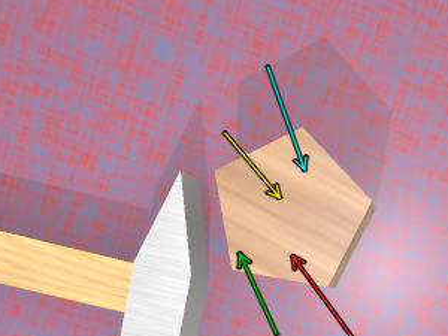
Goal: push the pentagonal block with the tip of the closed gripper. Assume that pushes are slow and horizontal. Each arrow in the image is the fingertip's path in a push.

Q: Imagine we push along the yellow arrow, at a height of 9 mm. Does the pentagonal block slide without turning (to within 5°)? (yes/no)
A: yes
